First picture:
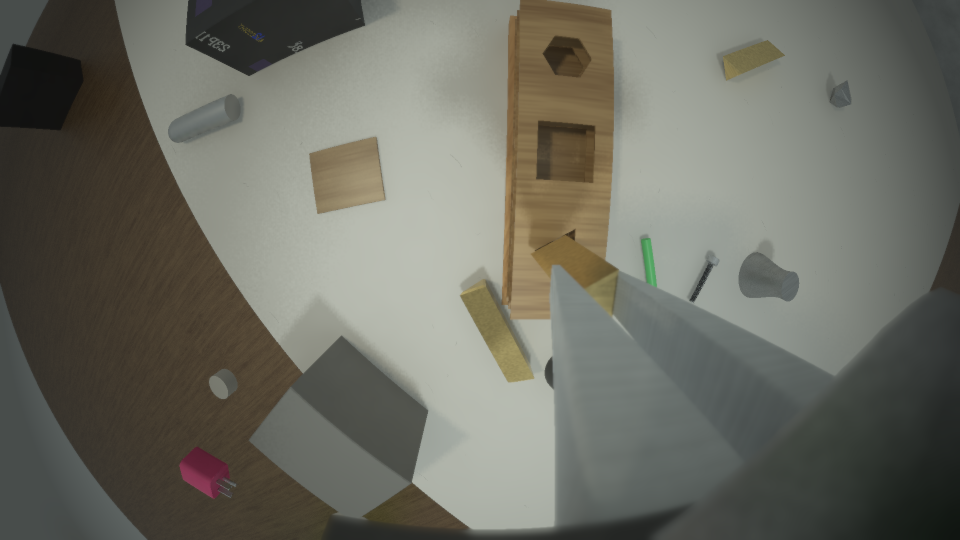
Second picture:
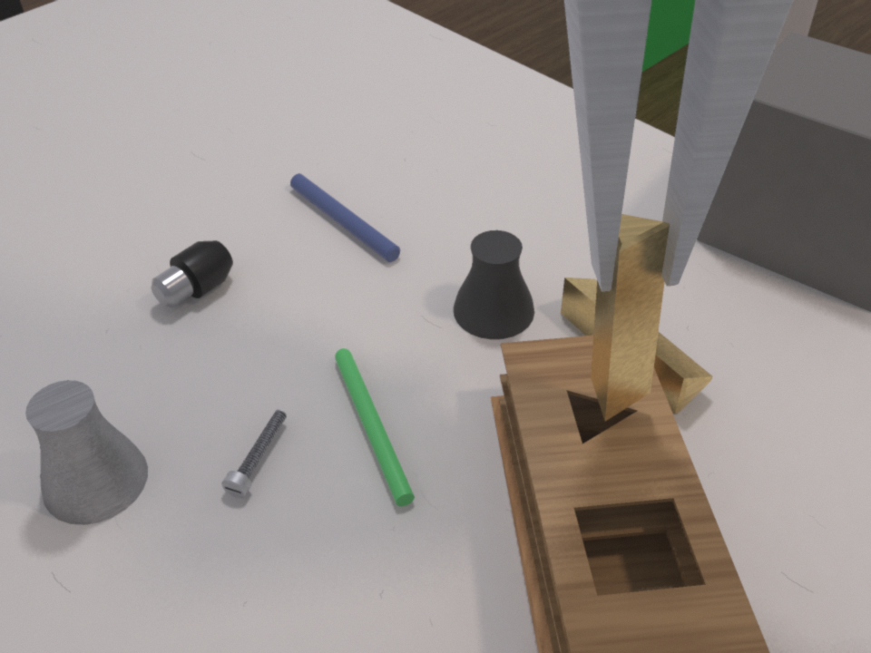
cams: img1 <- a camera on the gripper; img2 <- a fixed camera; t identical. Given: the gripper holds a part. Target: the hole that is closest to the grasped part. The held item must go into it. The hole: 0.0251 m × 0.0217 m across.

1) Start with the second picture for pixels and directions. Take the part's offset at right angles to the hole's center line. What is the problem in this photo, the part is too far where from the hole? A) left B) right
B

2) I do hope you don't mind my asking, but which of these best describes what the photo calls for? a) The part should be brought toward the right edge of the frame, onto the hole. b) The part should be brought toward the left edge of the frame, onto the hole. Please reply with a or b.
b

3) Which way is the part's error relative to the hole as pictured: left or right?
Right

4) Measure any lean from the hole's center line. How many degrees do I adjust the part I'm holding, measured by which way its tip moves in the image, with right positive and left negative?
-2°

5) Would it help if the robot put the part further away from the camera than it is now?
No

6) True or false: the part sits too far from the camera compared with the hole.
True
